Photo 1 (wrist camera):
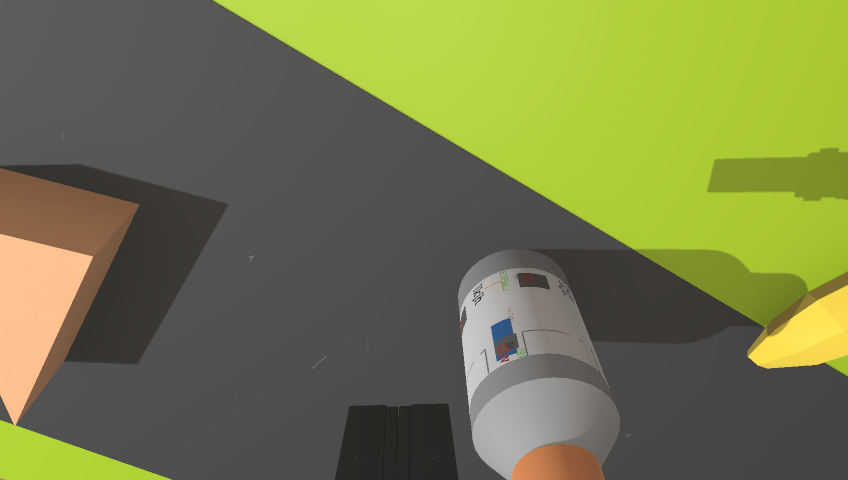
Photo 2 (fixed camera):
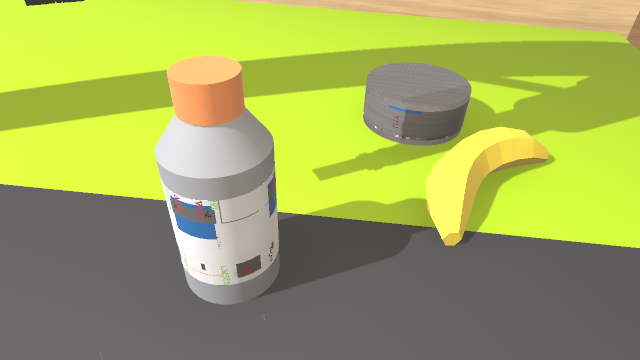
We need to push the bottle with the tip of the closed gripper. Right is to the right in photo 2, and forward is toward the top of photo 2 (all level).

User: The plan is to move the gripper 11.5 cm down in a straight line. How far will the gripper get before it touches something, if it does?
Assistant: All the way
